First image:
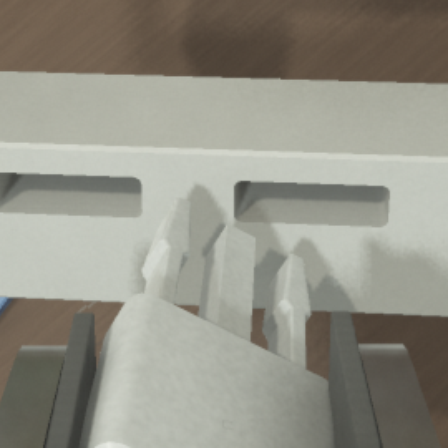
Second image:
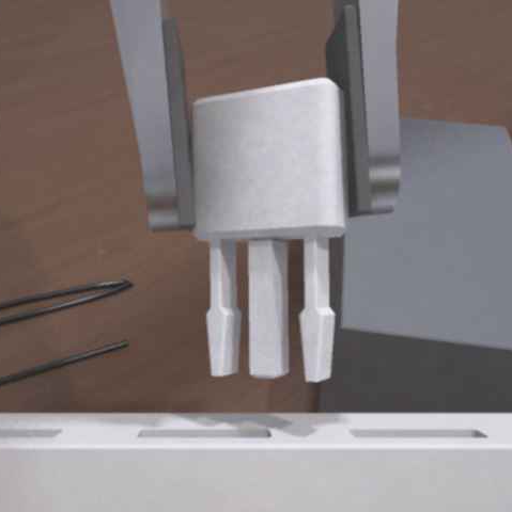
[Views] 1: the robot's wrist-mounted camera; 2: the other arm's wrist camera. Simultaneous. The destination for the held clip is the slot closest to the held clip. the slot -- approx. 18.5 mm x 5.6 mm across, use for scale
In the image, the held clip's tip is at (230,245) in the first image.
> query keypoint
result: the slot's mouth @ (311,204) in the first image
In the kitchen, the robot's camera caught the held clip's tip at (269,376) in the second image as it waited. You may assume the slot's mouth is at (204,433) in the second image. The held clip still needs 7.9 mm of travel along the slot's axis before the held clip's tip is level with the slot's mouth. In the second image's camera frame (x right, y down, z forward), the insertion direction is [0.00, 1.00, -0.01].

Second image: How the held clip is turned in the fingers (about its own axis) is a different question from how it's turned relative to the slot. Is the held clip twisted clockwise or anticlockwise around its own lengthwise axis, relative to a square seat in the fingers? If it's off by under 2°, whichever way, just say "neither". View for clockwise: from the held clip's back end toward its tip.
clockwise
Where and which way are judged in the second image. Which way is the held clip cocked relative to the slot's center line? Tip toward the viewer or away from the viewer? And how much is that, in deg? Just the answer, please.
0.0°
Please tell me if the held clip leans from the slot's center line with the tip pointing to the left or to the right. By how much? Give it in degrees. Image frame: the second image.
0.6° right
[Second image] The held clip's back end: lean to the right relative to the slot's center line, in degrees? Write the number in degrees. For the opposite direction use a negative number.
-0.6
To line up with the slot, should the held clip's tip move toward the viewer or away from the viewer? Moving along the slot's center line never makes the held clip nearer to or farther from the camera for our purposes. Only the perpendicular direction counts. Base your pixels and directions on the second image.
toward
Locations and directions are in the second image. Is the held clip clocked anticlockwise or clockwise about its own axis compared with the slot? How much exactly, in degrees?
28.5° clockwise
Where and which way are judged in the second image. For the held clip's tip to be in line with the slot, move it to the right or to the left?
left
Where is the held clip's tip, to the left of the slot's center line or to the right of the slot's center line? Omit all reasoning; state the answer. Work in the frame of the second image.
right
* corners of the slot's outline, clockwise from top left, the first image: (233,180), (390,186), (387,227), (233,221)
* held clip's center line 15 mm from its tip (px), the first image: (222,330)
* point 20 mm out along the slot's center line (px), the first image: (313,308)
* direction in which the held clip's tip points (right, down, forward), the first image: [0.06, -0.34, 0.94]
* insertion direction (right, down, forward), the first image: [0.07, -0.34, 0.94]
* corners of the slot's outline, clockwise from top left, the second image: (141,429), (269,429), (272,437), (136,437)
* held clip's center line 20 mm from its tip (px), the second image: (268,235)
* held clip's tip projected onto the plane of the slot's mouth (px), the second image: (269,431)
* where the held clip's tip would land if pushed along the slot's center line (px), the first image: (234,208)
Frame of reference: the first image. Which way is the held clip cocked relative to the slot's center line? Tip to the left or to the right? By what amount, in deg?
0.6° left
